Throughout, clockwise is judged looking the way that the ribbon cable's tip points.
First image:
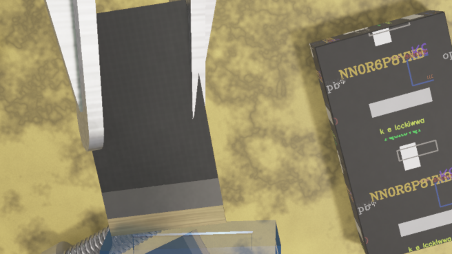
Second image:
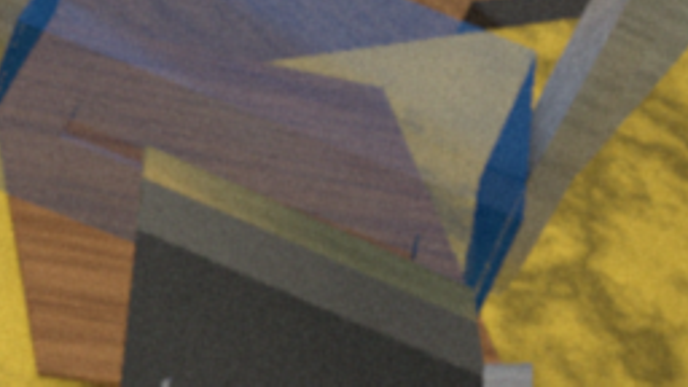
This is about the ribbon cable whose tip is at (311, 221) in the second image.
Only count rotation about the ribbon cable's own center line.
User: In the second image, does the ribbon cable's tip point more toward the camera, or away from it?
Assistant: Away
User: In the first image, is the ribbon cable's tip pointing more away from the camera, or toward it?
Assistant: Away
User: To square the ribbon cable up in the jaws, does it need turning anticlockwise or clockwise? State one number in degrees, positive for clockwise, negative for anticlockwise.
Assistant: -32
